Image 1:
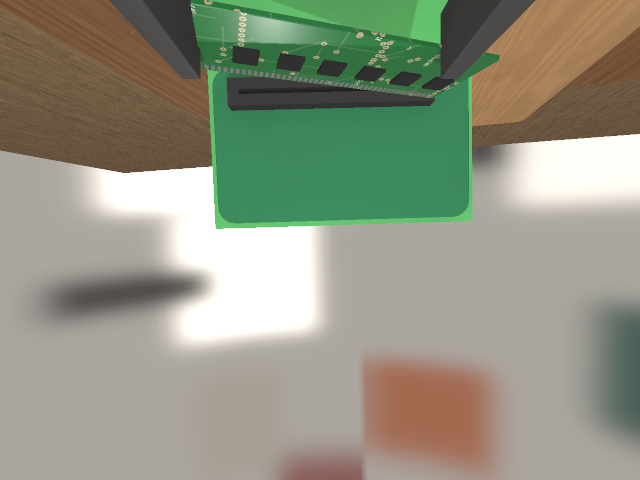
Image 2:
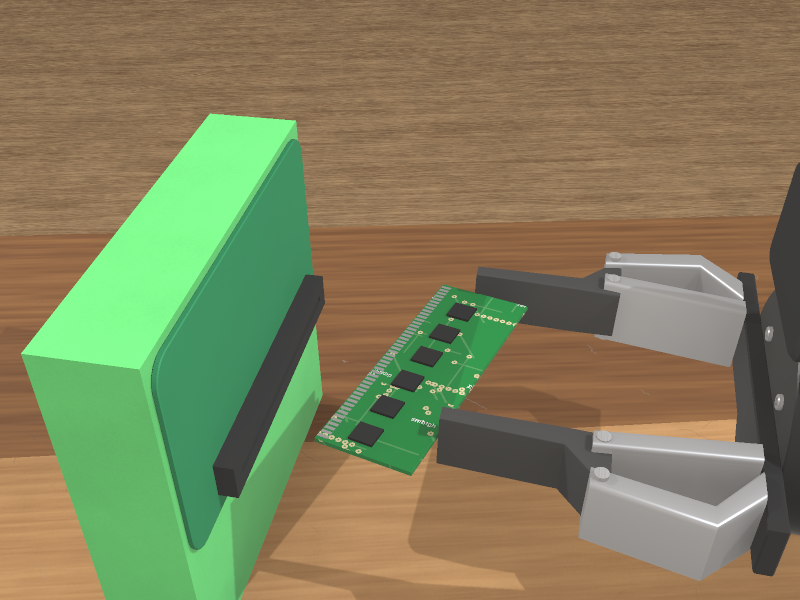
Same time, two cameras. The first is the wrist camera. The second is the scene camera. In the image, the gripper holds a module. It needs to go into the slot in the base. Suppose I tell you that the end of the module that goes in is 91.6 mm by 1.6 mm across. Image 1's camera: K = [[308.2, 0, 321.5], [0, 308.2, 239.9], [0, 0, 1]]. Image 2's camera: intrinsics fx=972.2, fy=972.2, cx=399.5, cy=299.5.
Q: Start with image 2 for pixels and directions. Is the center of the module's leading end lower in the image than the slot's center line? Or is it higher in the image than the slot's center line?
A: higher
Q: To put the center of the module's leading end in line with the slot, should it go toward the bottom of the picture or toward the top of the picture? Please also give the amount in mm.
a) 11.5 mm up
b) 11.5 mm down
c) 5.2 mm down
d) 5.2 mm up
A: b
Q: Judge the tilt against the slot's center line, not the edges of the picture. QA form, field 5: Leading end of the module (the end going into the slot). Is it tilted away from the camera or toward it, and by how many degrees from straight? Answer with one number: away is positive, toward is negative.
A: 13°
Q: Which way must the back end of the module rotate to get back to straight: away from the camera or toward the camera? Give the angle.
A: Away from the camera, 13°
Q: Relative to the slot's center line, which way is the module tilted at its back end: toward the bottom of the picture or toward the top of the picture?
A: down
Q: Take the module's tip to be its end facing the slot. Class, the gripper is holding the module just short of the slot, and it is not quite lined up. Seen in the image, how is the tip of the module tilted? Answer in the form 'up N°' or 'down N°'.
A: up 9°
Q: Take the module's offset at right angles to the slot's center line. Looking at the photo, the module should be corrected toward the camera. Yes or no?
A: No
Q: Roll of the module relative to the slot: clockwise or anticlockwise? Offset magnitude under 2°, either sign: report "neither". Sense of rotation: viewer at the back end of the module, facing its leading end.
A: neither
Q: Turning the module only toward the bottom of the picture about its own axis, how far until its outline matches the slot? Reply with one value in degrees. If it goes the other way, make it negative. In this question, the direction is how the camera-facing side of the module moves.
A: 1
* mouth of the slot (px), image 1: (331, 89)
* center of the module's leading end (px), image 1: (330, 83)
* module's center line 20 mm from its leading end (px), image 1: (349, 58)
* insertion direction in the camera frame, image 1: [-0.02, -0.06, 1.00]
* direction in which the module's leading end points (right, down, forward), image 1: [-0.29, -0.08, 0.95]
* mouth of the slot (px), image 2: (285, 375)
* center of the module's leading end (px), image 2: (384, 355)
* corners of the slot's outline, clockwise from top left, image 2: (318, 297), (319, 302), (244, 470), (243, 465)
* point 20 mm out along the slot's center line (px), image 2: (339, 382)
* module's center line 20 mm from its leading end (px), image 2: (436, 371)
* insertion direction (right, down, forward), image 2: [-0.98, -0.11, 0.18]
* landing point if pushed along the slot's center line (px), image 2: (283, 342)
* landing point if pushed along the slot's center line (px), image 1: (327, 116)
